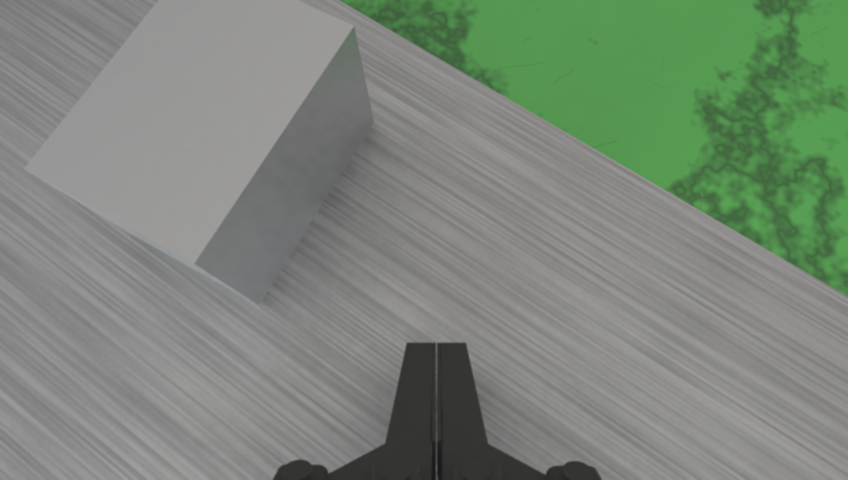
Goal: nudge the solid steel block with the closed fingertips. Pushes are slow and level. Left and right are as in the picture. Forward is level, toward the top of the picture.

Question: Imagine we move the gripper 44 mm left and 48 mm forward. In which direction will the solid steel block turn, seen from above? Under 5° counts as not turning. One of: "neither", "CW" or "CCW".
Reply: neither

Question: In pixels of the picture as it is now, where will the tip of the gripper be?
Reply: (262, 180)
